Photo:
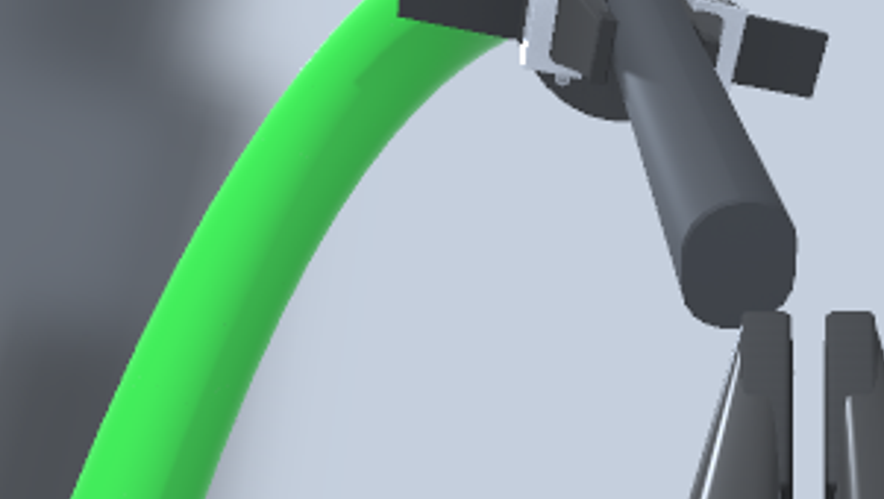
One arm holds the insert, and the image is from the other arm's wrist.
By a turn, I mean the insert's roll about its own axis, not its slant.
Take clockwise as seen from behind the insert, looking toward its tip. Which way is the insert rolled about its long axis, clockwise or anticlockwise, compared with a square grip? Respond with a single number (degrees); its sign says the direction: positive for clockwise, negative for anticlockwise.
+15
